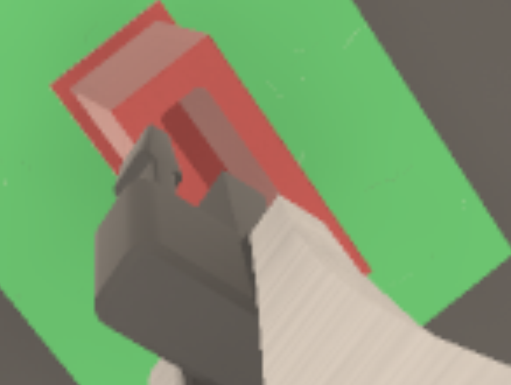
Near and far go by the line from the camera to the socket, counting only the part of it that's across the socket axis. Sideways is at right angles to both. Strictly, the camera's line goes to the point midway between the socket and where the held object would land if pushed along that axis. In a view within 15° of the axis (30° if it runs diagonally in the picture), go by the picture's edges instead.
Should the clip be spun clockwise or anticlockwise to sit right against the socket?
clockwise

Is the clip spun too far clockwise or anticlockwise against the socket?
anticlockwise

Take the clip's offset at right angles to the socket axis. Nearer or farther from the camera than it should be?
nearer

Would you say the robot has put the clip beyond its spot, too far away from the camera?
No

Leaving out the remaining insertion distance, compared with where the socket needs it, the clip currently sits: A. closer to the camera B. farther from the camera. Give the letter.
A

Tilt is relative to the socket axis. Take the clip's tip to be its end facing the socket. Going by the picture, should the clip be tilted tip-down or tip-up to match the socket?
tip-down

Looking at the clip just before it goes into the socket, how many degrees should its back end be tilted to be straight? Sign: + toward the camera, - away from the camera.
-5°
